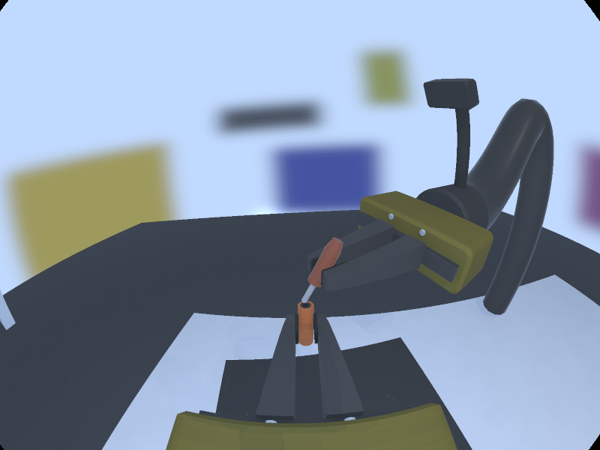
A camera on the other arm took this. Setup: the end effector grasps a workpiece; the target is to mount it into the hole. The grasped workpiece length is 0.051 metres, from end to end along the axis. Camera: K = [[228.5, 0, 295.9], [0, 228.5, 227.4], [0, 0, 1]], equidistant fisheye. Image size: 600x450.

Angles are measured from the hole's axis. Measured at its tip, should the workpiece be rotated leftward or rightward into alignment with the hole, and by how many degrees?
Rightward, 25°
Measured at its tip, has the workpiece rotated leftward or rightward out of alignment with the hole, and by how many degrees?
Leftward, 25°
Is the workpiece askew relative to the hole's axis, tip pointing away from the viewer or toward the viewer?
away
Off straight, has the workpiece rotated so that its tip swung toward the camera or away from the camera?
Away from the camera
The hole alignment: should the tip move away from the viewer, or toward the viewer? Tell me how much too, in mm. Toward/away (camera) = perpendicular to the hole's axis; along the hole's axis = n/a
away, 0.7 mm
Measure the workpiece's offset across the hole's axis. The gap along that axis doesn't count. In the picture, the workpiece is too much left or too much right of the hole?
Too much left
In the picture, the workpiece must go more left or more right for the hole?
More right
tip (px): x=303, y=301
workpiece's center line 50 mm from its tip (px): x=337, y=241
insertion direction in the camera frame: [0.03, 0.96, 0.28]
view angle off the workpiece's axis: 56 deg
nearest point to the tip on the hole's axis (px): x=305, y=301
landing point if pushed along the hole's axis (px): x=303, y=305
